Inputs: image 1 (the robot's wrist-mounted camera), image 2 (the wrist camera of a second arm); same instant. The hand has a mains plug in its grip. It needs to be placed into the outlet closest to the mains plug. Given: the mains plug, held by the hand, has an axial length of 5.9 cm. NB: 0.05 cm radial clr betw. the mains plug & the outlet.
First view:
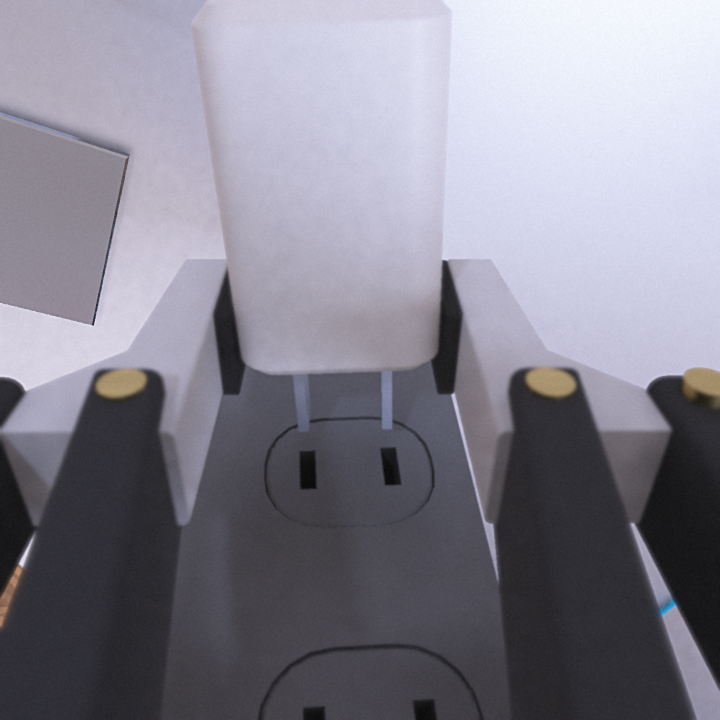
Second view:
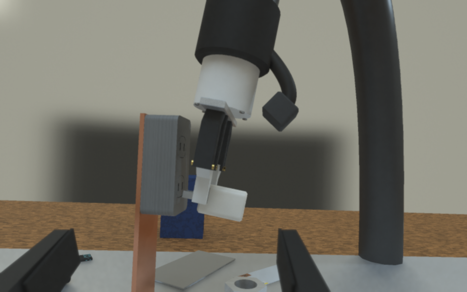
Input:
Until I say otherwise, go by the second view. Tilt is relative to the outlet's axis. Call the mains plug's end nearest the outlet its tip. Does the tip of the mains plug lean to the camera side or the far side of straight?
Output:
It leans to the camera side, by 3°.
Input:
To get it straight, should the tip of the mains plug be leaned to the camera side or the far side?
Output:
Lean it 3° to the far side.
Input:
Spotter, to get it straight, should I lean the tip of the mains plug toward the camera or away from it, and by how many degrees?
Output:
Away from the camera, 3°
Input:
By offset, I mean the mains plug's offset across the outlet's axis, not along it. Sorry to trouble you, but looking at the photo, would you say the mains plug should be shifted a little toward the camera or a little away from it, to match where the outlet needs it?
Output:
toward
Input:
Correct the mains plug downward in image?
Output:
No
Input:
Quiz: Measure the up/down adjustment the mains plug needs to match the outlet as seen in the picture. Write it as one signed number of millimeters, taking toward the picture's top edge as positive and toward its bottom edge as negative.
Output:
+6.4 mm
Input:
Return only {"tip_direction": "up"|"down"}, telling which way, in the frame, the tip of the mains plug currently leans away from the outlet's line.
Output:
{"tip_direction": "up"}
